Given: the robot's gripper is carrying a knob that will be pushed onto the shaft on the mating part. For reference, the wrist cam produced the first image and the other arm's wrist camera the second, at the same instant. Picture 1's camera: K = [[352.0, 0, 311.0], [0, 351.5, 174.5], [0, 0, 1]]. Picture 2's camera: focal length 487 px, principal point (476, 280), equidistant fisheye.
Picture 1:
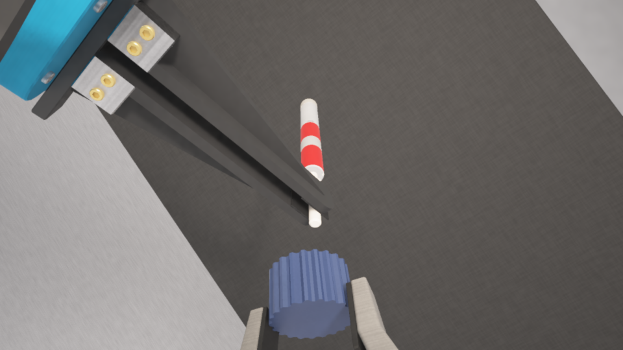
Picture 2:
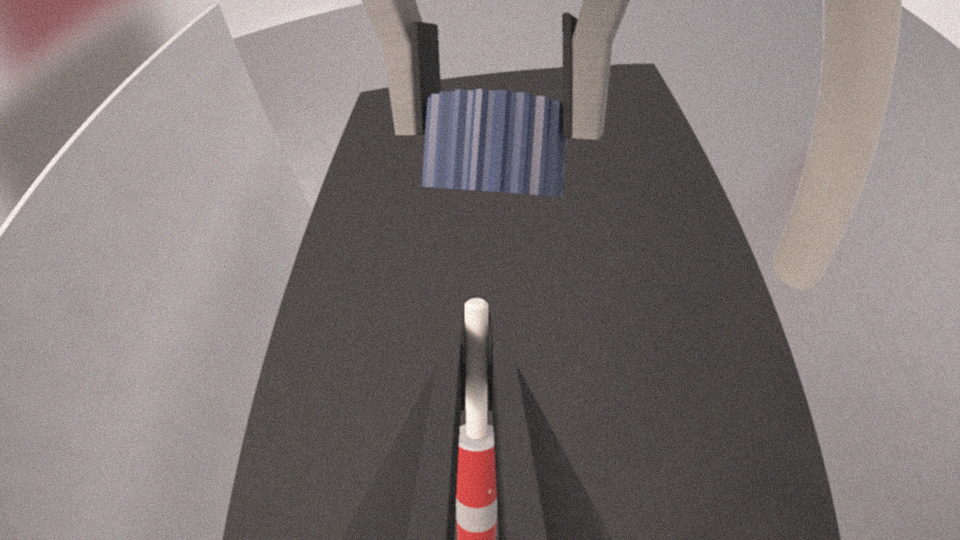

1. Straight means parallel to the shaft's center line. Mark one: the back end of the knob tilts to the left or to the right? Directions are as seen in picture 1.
right
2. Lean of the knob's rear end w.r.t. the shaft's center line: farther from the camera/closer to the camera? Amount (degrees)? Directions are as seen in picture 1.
10° farther
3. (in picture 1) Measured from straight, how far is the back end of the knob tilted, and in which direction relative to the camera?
10°, away from the camera
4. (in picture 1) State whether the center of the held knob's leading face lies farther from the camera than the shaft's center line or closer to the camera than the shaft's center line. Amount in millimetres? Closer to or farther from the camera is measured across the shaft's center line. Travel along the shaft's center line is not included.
1.1 mm farther
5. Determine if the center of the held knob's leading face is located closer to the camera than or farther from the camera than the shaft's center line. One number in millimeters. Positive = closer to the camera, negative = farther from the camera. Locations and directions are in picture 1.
-1.1
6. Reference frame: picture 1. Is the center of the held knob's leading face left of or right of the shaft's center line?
left
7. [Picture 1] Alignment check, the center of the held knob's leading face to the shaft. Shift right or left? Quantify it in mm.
4.1 mm right
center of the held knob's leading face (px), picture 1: (308, 272)
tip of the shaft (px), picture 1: (315, 224)
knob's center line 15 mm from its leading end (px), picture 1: (311, 304)
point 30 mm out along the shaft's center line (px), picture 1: (317, 270)
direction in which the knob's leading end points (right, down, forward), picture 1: [-0.08, -0.68, 0.73]
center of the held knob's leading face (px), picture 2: (492, 190)
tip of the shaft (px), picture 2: (476, 301)
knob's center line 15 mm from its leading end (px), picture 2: (496, 129)
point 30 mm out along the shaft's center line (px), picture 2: (476, 188)
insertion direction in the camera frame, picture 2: [0.00, 0.94, 0.35]
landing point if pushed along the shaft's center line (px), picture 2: (491, 304)
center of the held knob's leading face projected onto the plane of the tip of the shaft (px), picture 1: (307, 226)
